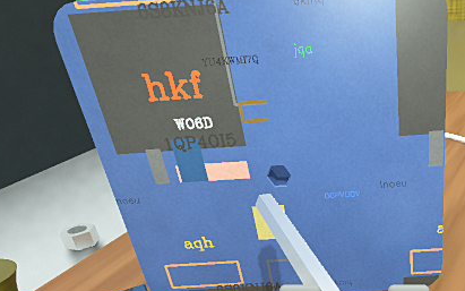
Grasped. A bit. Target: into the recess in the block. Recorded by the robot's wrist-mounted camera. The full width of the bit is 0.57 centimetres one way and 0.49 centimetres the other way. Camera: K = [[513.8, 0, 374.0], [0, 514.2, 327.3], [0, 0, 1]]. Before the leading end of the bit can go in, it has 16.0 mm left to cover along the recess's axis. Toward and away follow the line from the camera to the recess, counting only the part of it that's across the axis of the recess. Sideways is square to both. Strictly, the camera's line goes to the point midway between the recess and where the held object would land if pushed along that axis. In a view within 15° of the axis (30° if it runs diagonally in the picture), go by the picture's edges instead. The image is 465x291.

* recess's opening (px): [278, 176]
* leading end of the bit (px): [265, 202]
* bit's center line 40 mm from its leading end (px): [311, 271]
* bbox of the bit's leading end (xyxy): [255, 193, 275, 212]
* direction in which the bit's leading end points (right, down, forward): [-0.39, -0.53, 0.76]
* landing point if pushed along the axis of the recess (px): [274, 180]

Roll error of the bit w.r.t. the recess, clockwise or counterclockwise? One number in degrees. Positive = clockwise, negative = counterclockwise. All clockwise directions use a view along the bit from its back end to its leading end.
+3

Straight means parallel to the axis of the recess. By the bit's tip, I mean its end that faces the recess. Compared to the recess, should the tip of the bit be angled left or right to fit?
Right.

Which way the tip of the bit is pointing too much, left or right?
It points too much to the left.

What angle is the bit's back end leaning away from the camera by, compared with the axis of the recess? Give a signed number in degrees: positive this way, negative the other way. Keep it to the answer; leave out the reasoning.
-11

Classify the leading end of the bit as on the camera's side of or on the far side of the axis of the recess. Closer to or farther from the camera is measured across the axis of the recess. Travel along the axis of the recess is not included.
far side

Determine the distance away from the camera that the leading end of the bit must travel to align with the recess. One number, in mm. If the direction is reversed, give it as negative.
-2
